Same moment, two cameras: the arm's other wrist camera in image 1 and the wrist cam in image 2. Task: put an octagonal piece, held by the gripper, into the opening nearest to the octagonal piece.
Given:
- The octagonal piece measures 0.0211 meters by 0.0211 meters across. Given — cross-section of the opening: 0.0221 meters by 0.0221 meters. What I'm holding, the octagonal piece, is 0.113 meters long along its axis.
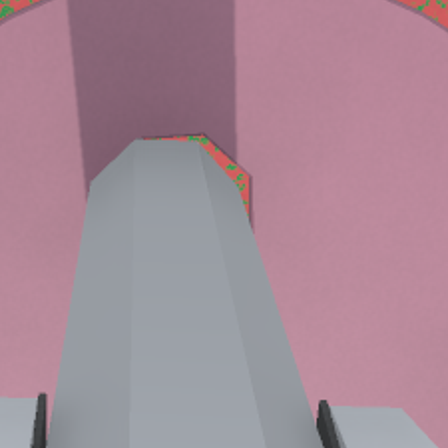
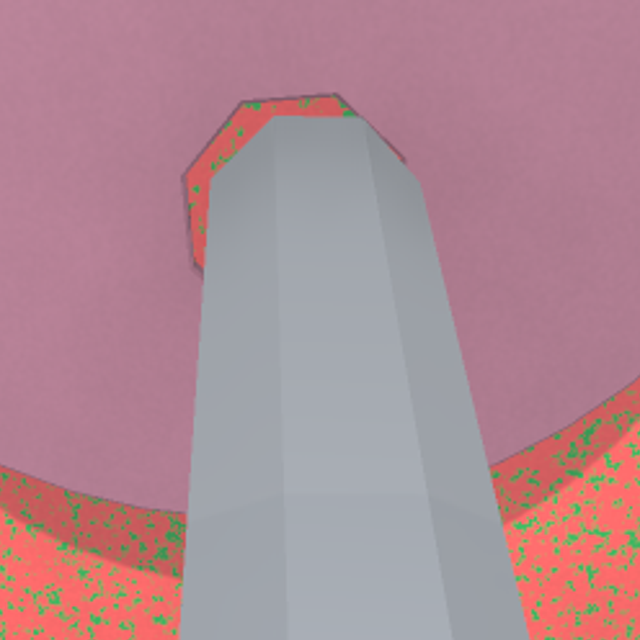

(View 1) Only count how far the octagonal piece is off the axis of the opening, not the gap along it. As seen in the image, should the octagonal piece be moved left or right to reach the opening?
Right
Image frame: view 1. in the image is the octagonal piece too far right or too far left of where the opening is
too far left
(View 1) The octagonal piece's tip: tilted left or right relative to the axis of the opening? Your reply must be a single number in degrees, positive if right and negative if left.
0.0
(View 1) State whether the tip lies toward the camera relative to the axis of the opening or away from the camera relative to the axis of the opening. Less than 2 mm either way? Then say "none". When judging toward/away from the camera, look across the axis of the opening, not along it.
none
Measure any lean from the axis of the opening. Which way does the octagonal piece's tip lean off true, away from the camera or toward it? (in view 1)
Away
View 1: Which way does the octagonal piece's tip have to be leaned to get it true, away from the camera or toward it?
Toward
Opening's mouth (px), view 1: [174, 213]
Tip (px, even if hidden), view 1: [162, 213]
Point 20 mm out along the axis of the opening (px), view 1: [179, 261]
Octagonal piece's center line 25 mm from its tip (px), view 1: [166, 259]
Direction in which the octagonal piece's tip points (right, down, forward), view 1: [0.03, -0.41, 0.91]
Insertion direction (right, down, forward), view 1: [0.03, -0.48, 0.88]
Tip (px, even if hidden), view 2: [313, 221]
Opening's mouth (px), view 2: [295, 215]
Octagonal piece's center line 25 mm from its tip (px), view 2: [320, 317]
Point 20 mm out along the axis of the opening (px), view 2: [298, 272]
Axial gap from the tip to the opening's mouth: 0.9 mm
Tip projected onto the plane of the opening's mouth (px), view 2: [313, 219]
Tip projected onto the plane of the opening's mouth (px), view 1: [162, 211]
